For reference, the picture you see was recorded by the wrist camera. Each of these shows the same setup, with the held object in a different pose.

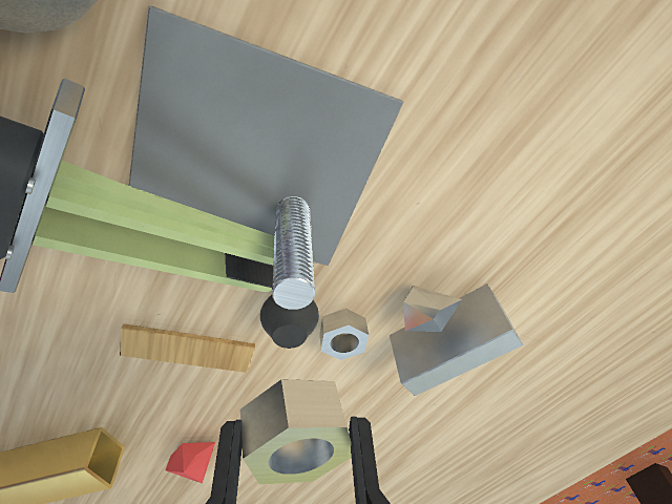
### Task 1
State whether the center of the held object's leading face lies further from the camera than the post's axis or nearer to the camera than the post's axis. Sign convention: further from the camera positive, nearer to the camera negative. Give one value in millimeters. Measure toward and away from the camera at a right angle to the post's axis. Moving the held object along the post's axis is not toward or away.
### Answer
0.0
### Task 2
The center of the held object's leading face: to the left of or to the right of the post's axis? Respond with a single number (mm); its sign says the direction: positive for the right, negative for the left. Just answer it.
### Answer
-0.1
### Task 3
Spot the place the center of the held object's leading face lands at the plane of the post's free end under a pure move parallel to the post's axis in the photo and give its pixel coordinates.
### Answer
(293,294)

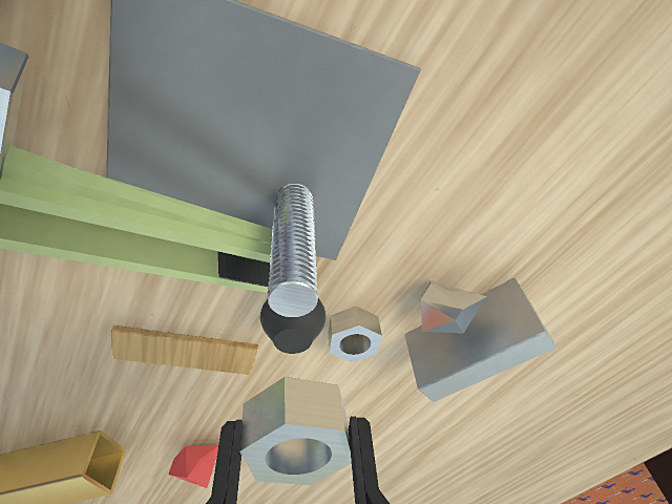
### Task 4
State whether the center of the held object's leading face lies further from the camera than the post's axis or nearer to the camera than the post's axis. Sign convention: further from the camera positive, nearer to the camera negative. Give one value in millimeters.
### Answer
13.6
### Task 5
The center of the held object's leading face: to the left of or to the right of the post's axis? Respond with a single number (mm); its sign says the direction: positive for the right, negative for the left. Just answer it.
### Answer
1.5
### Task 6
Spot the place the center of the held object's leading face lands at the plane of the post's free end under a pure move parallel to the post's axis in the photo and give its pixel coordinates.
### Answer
(297,330)
